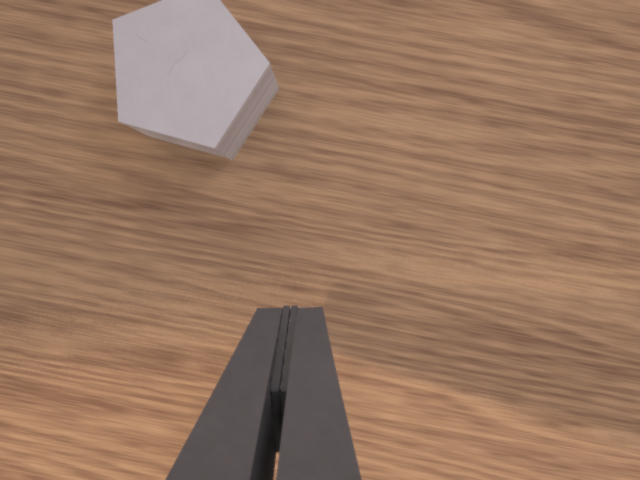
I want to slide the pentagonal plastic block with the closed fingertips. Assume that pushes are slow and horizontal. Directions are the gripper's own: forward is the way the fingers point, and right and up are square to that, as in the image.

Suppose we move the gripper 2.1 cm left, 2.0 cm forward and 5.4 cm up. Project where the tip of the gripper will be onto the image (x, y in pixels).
(202, 101)

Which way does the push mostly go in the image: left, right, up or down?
up

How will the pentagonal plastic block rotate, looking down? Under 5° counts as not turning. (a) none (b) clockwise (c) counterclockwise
a
